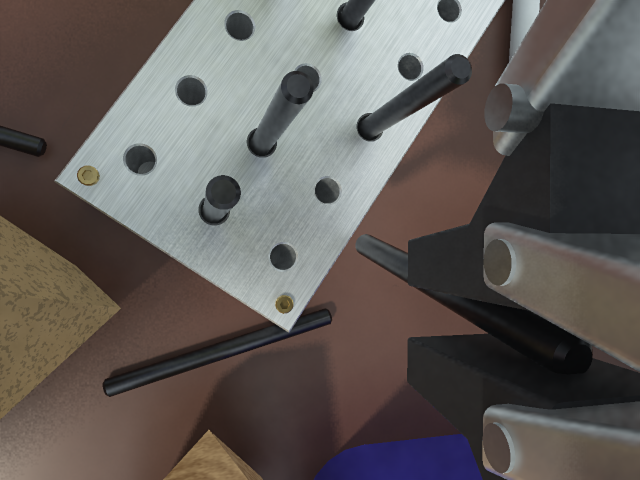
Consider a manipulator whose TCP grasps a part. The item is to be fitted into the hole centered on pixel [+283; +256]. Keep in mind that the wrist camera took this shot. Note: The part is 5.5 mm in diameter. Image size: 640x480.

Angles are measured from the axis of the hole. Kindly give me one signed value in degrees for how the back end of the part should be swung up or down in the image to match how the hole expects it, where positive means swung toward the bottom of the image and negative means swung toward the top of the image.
-10°

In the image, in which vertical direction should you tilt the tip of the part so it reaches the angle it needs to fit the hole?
Down

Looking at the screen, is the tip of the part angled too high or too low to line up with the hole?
Too high

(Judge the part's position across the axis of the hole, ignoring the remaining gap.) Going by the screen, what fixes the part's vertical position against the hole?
Bring it lower

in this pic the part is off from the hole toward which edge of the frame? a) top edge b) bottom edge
a

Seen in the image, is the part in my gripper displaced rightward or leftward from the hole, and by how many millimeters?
Rightward, 20 mm

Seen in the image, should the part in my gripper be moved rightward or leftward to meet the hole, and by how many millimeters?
Leftward, 20 mm

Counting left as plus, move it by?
20 mm
